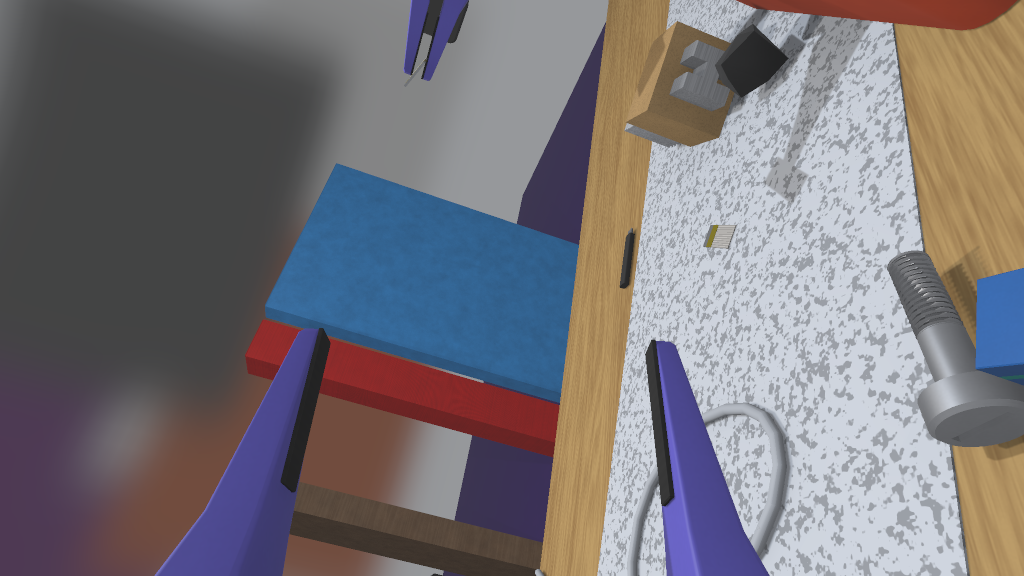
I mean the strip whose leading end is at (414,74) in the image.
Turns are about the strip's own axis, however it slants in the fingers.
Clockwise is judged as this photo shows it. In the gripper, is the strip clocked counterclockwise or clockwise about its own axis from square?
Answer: clockwise
